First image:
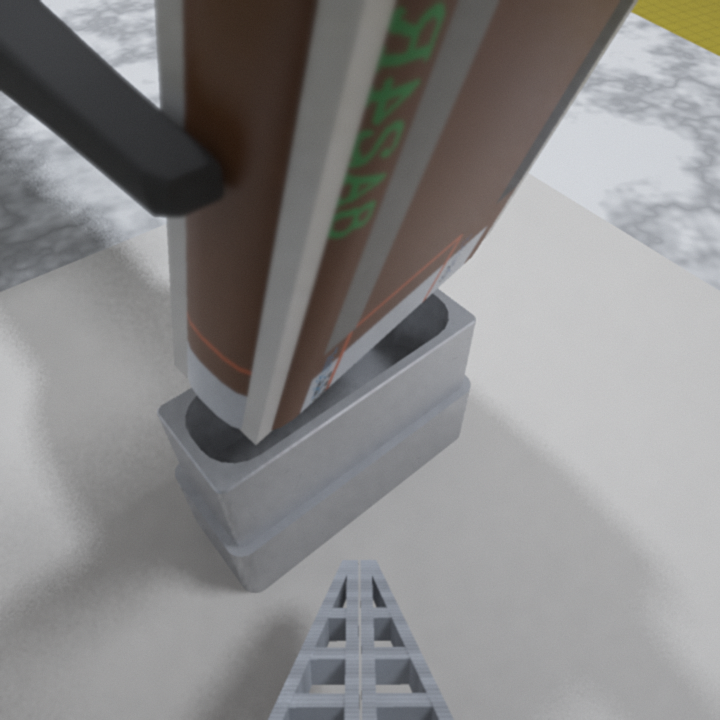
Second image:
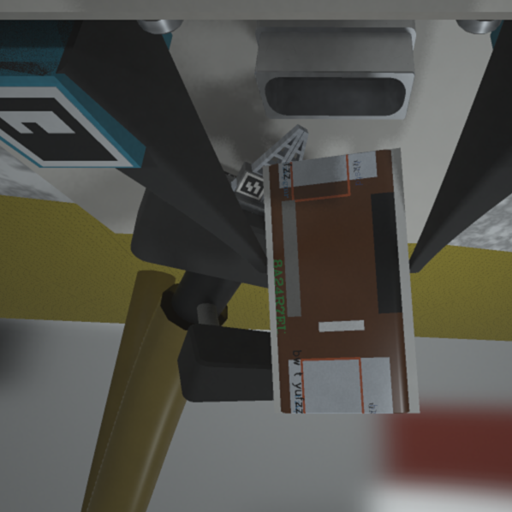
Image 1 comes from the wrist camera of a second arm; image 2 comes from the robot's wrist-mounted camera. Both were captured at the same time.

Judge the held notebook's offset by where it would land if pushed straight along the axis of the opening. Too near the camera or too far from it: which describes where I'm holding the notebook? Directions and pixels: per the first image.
Too near the camera.
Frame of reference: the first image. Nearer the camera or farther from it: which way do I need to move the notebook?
Farther from it.
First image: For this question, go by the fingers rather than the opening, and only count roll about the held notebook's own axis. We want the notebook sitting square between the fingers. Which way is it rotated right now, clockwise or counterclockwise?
Right now it's rotated counterclockwise, by 10°.
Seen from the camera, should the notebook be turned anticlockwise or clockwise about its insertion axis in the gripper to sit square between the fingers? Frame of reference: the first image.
Clockwise
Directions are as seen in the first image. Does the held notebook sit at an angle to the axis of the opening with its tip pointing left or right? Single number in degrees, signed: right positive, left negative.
-13
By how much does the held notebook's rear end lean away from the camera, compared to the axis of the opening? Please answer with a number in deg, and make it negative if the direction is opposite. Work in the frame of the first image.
-11
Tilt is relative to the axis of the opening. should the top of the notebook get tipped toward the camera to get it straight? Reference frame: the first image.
no
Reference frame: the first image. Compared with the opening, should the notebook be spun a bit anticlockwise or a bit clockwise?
clockwise
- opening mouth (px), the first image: (325, 360)
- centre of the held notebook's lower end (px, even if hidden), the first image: (350, 293)
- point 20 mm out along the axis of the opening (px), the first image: (320, 292)
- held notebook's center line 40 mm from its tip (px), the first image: (430, 86)
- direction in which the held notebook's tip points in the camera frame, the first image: [-0.22, 0.48, 0.85]
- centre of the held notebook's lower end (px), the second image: (331, 164)
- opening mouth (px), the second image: (335, 97)
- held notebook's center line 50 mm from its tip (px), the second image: (338, 275)
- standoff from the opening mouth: 28.3 mm
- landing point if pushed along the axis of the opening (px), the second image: (333, 116)
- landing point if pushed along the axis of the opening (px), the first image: (352, 395)
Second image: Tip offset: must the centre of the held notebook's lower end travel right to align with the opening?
yes
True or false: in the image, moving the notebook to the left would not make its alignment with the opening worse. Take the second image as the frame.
False
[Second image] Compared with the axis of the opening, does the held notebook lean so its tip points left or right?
left
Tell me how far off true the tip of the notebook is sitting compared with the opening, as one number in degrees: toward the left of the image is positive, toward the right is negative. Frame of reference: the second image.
5°
